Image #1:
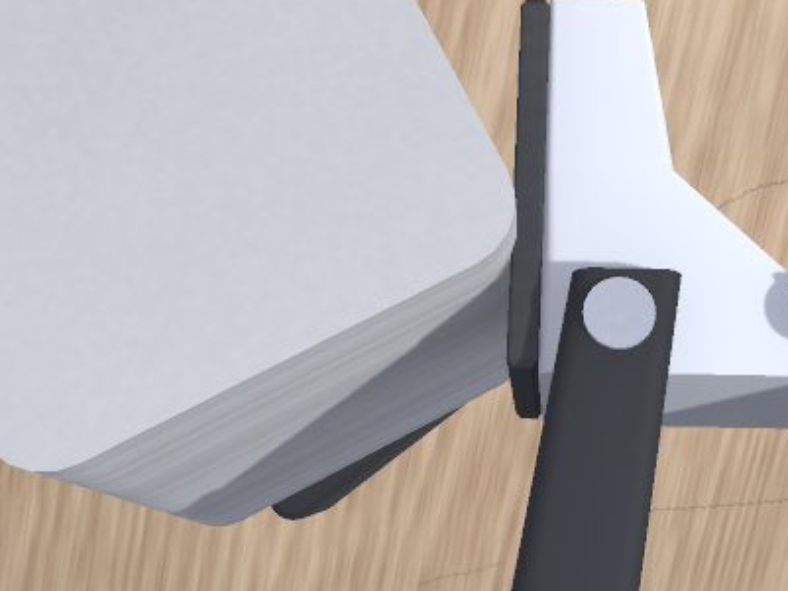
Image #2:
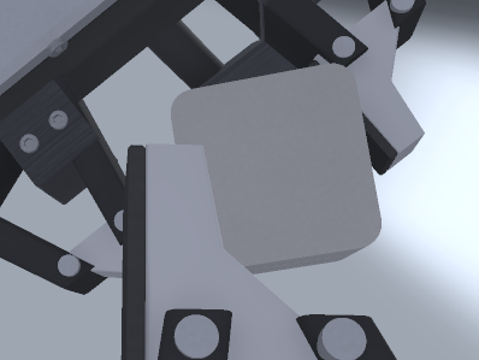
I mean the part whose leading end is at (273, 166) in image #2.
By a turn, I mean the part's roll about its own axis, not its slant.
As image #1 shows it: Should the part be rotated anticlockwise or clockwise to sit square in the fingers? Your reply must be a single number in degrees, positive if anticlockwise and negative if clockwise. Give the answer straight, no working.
-29
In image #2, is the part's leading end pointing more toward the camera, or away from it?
Toward
